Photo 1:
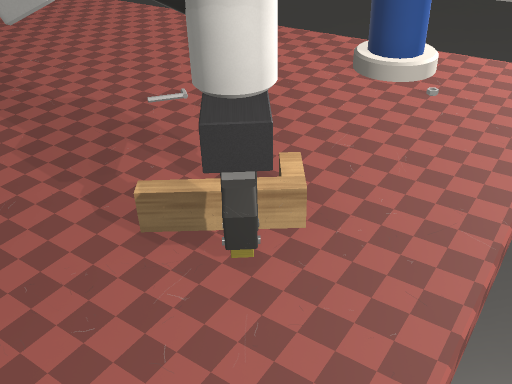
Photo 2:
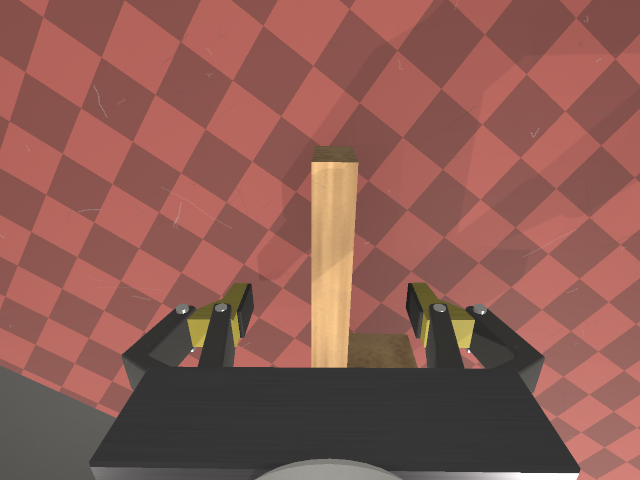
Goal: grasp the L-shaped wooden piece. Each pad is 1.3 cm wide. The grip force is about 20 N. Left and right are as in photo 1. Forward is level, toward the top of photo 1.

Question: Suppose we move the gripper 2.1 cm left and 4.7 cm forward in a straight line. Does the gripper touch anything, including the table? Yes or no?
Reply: Yes
